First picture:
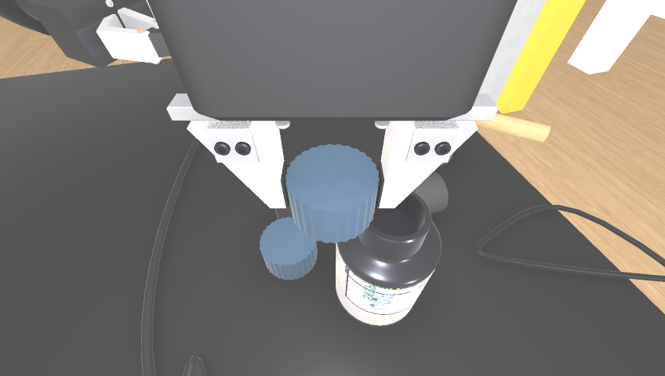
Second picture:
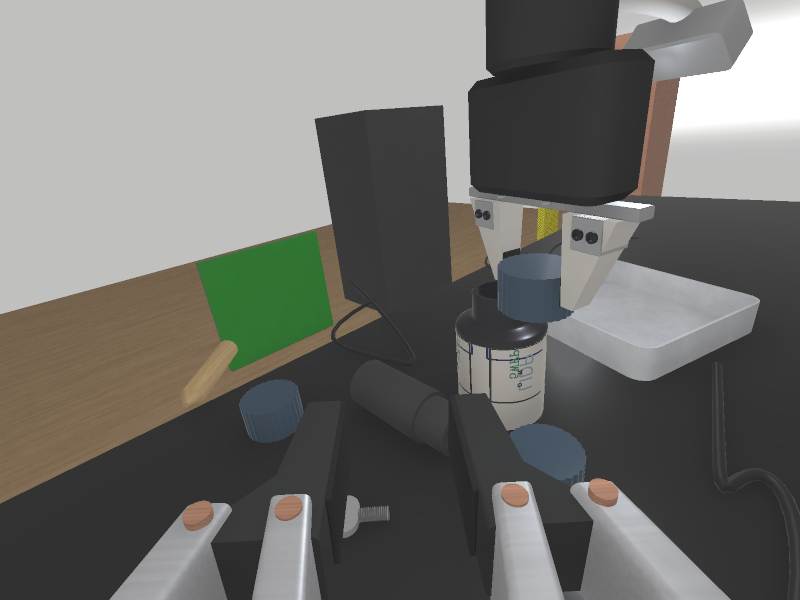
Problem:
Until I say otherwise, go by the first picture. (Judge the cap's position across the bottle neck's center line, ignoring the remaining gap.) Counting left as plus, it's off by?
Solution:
34.0 mm
